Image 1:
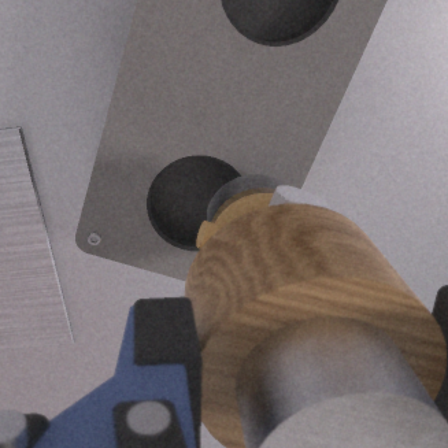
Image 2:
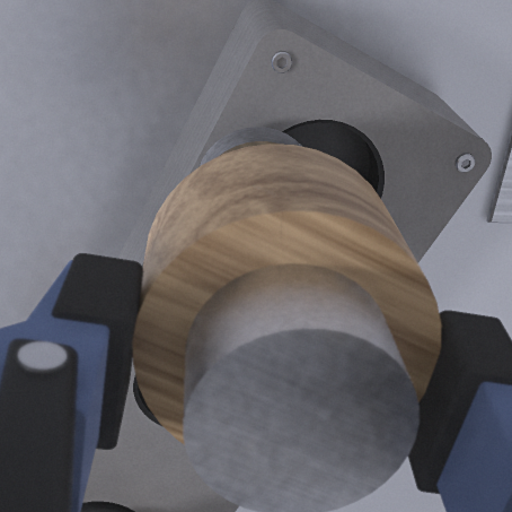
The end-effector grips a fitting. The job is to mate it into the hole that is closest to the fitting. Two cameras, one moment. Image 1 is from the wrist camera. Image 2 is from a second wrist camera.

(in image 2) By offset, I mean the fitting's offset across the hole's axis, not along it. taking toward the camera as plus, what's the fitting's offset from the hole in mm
+7.3 mm

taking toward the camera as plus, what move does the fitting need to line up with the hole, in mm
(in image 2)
-7.3 mm

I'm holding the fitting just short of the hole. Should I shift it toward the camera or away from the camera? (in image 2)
I should shift it away from the camera.

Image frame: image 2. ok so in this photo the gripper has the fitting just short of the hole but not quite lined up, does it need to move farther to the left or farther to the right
farther to the right

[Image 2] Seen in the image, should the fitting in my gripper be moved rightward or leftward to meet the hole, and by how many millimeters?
Rightward, 11.6 mm

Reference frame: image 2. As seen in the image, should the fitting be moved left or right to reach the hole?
Right

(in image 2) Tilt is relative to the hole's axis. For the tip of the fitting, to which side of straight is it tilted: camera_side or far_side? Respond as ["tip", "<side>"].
["tip", "far_side"]

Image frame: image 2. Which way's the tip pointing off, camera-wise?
Away from the camera.

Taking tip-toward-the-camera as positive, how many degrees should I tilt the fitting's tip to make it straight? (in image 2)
3 degrees
